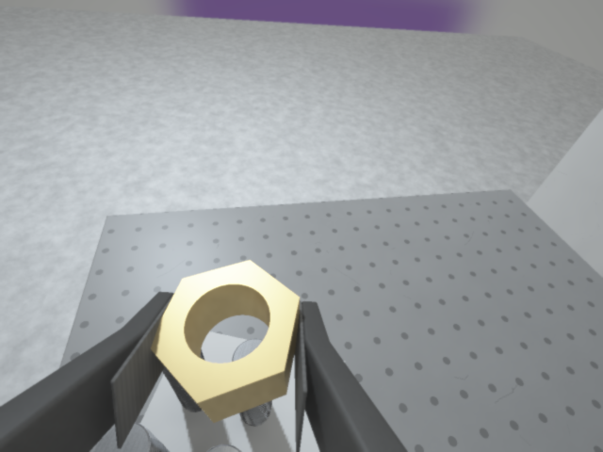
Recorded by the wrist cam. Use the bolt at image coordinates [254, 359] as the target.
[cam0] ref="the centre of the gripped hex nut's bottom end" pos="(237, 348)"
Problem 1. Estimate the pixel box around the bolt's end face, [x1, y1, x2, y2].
[233, 339, 274, 380]
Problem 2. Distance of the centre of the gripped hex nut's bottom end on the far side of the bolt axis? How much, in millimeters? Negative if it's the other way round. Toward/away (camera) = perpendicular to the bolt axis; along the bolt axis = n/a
-21
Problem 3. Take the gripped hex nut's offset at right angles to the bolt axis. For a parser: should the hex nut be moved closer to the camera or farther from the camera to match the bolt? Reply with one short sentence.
It should be moved farther from the camera.
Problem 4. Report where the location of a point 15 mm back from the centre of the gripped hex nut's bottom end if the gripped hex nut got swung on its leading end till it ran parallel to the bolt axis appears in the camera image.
(235, 327)
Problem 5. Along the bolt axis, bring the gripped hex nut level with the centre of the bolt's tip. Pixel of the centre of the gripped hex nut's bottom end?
(243, 404)
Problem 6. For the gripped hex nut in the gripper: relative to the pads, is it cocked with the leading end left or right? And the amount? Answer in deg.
right, 5°
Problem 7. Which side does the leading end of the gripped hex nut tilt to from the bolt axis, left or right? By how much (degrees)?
right, 6°
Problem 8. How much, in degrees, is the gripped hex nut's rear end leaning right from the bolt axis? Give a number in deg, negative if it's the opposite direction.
-6
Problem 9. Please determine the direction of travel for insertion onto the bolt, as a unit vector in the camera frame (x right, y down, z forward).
[-0.10, 0.70, 0.71]
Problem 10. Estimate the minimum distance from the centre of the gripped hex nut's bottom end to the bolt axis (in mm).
22 mm
